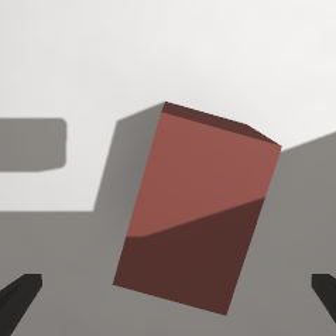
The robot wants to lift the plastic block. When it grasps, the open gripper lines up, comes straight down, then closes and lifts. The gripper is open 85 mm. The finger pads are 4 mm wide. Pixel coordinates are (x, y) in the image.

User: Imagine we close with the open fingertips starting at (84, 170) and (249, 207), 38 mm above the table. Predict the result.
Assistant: It's held firmly, and lifts cleanly.
